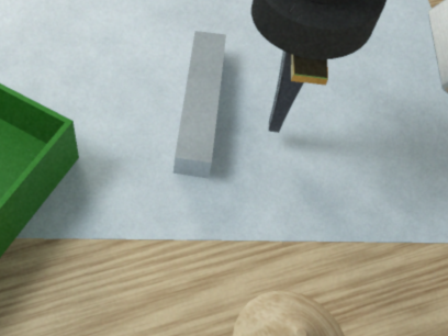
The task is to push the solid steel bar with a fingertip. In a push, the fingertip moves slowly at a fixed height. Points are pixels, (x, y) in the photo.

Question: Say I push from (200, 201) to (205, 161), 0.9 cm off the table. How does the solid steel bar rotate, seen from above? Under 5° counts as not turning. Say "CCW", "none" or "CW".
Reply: none
